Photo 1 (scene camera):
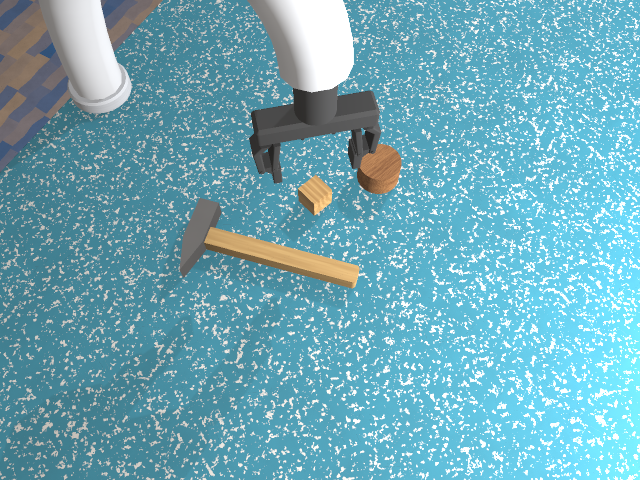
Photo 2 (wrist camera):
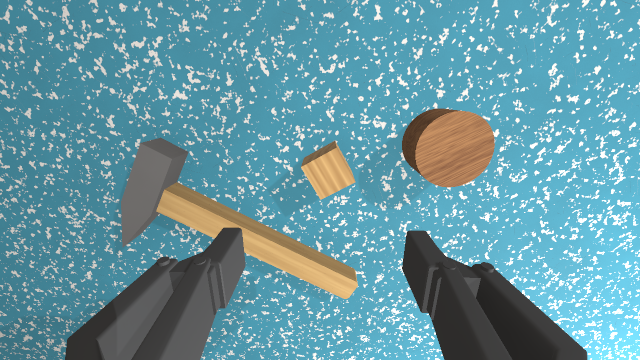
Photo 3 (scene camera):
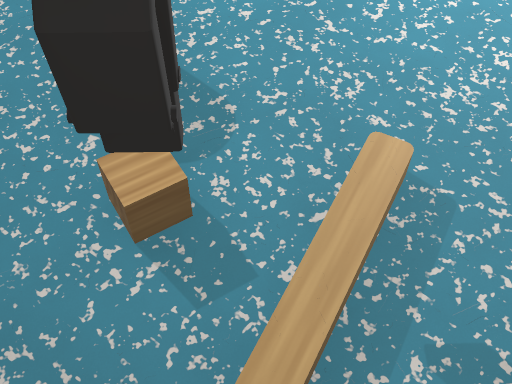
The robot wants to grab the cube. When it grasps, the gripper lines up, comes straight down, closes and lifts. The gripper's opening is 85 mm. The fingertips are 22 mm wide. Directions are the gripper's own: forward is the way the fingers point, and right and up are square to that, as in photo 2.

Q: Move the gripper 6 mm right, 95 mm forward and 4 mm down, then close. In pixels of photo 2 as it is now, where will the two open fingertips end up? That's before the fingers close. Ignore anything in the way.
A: [283, 190] and [379, 191]

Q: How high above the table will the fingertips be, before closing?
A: 15 mm

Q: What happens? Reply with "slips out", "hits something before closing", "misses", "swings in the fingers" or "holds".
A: slips out

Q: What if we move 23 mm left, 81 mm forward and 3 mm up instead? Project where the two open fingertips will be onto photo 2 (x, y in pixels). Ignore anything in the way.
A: [246, 189] and [348, 190]

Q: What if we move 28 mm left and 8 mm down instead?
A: [194, 259] and [350, 262]

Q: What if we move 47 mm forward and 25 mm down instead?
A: [266, 240] and [381, 242]

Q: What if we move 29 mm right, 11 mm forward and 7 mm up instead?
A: [299, 226] and [452, 229]
